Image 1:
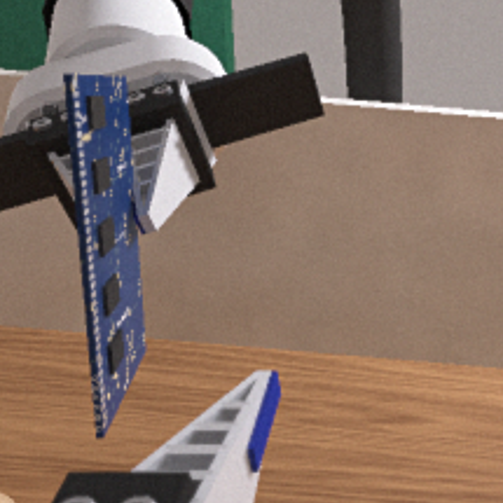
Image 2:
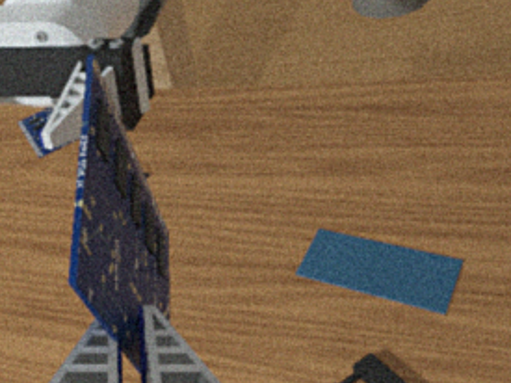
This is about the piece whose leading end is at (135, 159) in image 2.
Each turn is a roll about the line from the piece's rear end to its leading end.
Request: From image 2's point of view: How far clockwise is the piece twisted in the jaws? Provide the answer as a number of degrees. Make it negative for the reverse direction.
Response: -17
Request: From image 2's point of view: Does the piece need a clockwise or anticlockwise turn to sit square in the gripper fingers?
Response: Clockwise
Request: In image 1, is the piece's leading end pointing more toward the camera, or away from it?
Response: Toward
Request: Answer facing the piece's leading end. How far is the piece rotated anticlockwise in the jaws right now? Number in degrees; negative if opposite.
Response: -17
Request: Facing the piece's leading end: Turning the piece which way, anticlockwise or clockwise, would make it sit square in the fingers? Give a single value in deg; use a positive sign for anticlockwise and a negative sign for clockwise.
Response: +17
